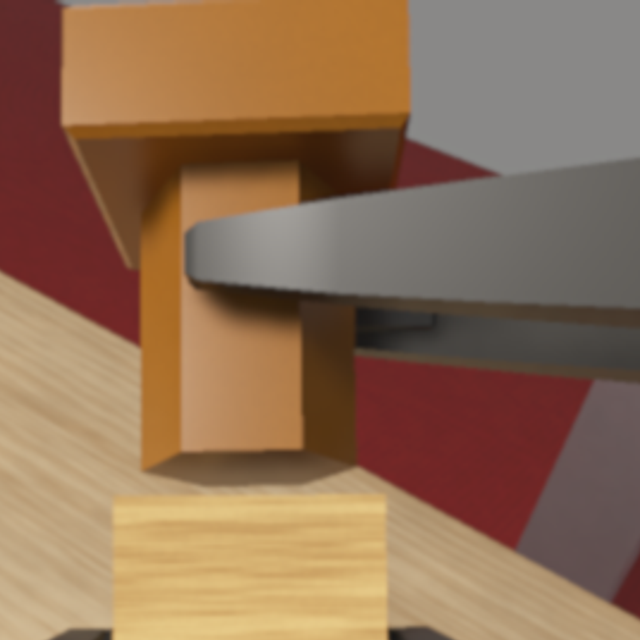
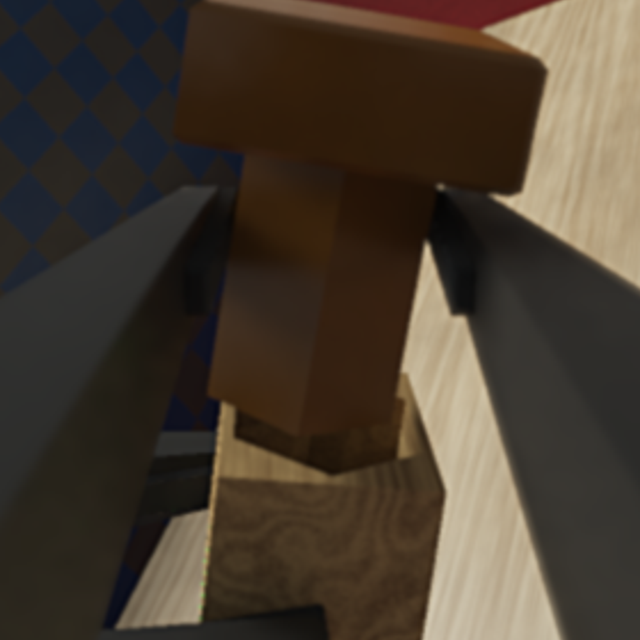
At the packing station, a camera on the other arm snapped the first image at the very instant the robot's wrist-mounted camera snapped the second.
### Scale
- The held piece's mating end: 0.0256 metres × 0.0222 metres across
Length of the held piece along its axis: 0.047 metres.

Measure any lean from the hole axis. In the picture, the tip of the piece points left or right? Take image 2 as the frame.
left

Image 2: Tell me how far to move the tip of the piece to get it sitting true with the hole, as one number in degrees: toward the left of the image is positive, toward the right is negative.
-2°

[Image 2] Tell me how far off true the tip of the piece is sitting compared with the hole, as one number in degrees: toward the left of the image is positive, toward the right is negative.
2°

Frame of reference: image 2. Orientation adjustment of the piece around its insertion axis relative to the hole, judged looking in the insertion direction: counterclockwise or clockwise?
counterclockwise

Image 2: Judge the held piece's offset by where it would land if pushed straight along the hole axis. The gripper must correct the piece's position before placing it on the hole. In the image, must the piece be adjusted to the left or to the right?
To the right

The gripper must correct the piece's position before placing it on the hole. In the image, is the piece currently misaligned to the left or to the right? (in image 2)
To the left
